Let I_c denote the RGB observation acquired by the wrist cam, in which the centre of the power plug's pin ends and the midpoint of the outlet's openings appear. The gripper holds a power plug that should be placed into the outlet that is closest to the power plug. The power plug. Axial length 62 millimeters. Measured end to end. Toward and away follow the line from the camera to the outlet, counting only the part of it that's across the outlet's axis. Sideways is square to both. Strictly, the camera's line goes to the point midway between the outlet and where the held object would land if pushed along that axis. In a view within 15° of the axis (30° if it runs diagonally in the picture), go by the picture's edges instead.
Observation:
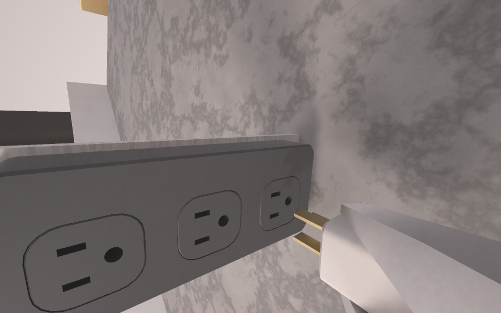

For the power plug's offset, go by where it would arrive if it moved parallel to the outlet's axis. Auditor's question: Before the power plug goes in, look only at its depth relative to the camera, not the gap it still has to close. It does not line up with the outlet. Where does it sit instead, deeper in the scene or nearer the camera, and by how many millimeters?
Nearer the camera, 3.2 mm

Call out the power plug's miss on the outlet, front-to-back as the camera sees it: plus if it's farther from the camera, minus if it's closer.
-3.2 mm

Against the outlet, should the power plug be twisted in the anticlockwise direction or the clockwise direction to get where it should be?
clockwise

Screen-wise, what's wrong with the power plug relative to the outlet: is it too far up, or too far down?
It's too far down on the screen.

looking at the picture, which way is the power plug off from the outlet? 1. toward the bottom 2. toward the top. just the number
1

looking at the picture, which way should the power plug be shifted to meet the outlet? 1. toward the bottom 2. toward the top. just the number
2
